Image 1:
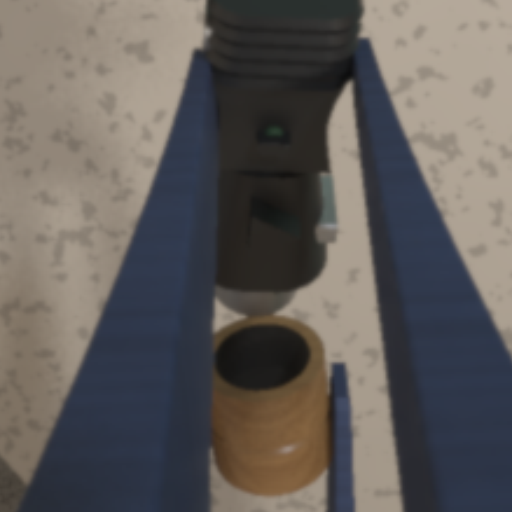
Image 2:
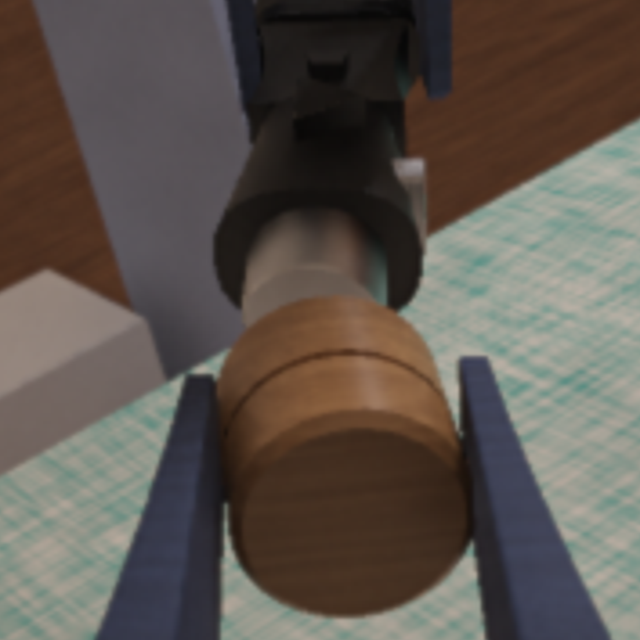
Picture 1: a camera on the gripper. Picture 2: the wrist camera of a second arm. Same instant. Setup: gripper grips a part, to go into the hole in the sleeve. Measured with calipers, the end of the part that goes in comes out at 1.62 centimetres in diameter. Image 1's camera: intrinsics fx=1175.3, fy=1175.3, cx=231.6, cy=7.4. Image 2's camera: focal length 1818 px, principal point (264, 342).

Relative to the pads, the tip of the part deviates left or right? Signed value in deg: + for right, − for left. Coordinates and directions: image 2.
-8
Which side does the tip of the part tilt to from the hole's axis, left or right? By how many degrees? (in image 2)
Left, 11 degrees
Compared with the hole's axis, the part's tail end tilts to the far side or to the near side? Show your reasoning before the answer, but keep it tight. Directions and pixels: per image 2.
Tip at (312, 321)
50 mm back along its center line: (333, 68)
If it were straight, that would be at (276, 152)
The difference has a component of 76.0 px to the near side
At about 6.98 px/mm, that's 76.0 / 6.98 = 10.9 mm
Its tail end leans asin(10.9 / 50) = 13° that way, so its tip points to the far side
Answer: Near side
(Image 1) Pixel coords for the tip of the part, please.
(253, 281)
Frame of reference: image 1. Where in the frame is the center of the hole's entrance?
(261, 356)
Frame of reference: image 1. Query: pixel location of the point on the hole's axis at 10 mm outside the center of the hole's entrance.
(256, 312)
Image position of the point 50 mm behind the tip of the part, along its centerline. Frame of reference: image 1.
(276, 72)
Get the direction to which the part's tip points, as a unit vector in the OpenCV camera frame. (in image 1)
[-0.06, 0.78, 0.62]
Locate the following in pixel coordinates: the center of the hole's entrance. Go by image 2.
(327, 395)
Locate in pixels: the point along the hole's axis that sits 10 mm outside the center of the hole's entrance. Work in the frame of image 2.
(317, 350)
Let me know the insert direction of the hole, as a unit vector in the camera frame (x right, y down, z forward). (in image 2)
[0.07, 0.47, -0.88]
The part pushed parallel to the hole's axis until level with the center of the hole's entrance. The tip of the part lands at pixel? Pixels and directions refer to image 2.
(328, 396)
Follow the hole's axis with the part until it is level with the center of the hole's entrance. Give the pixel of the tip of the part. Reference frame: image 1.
(262, 355)
